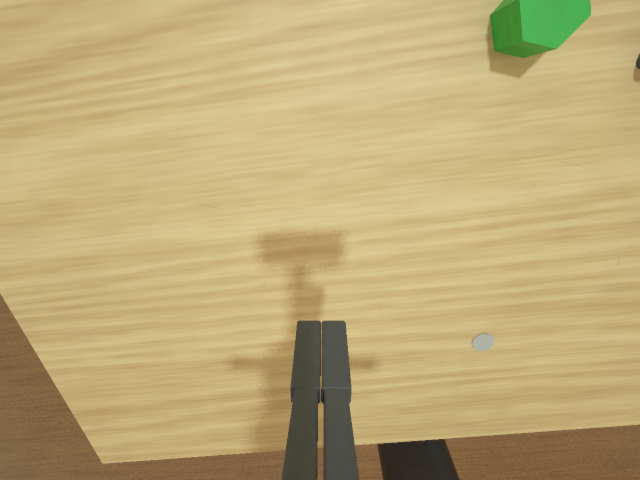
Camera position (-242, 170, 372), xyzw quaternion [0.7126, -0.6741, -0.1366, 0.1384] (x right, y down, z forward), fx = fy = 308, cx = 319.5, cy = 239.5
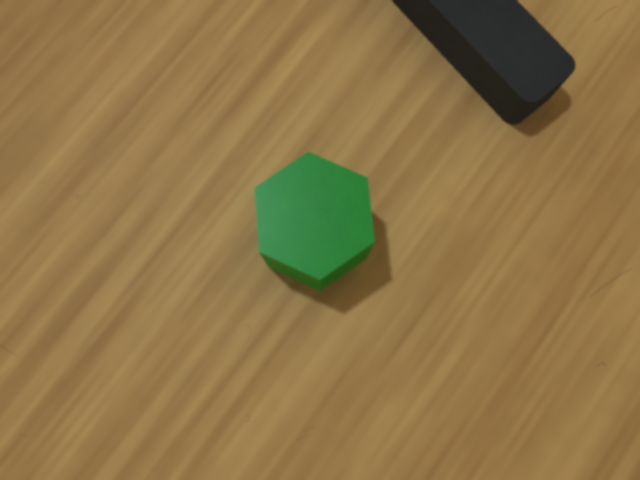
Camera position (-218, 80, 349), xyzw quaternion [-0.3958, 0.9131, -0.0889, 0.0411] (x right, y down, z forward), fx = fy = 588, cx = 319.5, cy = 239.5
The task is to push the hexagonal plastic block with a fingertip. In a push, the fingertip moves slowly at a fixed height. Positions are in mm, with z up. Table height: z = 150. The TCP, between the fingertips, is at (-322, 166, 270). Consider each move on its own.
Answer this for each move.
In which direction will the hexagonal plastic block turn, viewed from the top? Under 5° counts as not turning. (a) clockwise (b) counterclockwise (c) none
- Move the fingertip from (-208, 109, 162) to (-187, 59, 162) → c
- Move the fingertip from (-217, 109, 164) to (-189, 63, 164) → c
